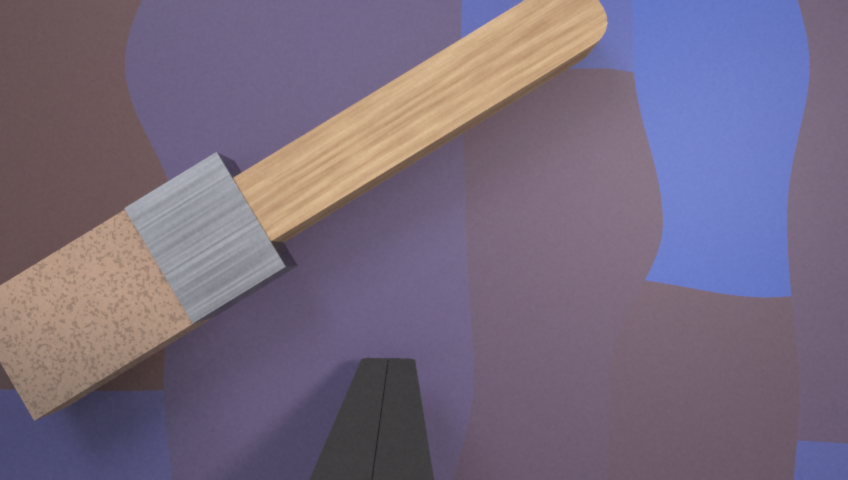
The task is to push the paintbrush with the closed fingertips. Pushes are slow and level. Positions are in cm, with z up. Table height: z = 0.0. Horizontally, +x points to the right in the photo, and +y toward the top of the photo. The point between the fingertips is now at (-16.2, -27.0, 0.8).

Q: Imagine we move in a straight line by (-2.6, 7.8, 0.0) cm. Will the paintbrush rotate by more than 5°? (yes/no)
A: yes
